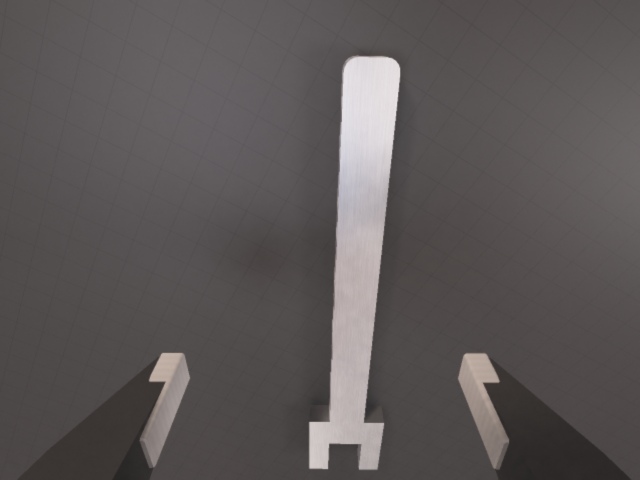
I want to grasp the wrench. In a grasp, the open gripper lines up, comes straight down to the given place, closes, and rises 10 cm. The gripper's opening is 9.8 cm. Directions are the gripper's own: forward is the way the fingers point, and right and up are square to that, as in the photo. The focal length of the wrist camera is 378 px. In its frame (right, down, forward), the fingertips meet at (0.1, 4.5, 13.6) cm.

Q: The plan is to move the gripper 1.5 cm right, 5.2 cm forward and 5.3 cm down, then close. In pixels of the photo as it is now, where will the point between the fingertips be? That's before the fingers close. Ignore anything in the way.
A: (351, 364)

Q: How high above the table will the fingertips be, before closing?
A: 0.8 cm

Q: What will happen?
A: It's held firmly, and lifts cleanly.
